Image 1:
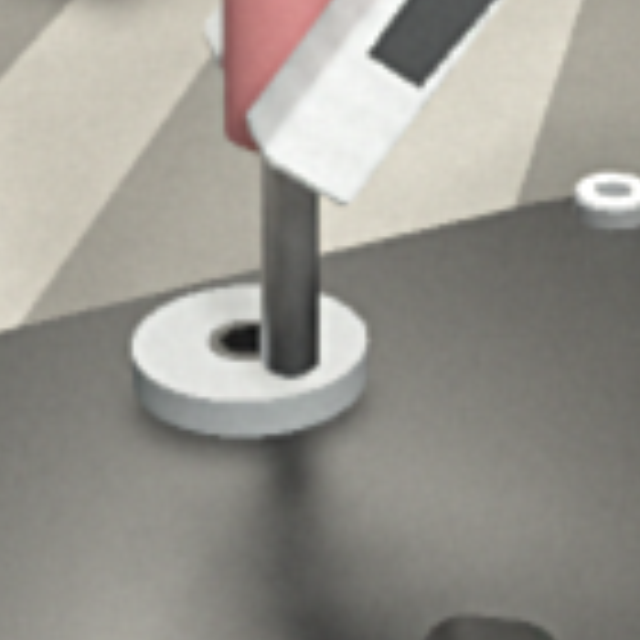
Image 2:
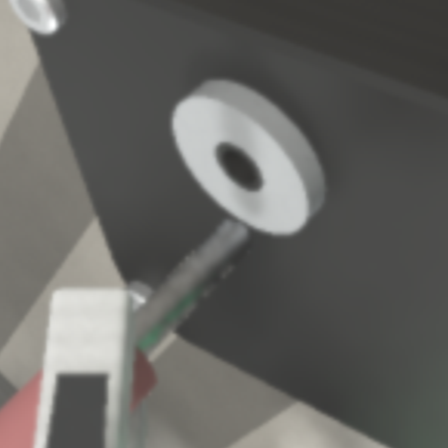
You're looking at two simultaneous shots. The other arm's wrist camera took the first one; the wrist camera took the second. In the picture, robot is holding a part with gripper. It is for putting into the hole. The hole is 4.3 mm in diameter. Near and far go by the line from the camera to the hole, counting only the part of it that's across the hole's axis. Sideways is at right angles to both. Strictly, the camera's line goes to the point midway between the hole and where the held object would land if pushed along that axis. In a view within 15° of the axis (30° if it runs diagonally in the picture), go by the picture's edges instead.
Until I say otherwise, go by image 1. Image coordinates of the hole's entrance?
(249, 340)
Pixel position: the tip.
(290, 369)
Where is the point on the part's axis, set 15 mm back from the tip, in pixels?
(289, 169)
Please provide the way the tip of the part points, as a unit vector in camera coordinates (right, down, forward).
[-0.02, 0.95, 0.30]
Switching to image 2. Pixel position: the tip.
(240, 231)
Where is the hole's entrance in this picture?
(239, 166)
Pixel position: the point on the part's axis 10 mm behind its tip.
(176, 297)
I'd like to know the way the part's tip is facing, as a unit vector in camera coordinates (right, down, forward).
[0.61, -0.60, 0.52]
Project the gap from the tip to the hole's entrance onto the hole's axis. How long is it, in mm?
1.7 mm
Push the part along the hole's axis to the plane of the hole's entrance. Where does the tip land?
(250, 221)
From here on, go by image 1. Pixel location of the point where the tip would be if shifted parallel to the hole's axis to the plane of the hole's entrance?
(290, 390)
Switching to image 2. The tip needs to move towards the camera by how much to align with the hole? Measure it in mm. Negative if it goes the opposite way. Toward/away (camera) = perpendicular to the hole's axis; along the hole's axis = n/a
6.2
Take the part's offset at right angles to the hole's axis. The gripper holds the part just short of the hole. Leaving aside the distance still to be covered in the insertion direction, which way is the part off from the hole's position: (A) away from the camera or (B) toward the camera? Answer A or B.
A
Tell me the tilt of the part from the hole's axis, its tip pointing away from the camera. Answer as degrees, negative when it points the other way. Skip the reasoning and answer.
0
